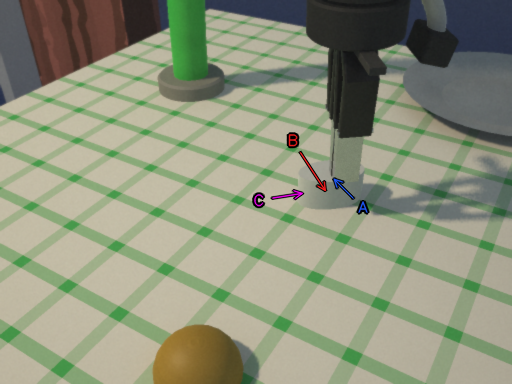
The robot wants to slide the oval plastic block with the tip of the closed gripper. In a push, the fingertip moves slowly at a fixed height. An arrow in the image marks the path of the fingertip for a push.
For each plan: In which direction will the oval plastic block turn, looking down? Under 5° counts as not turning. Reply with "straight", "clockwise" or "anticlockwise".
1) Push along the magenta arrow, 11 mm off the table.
straight
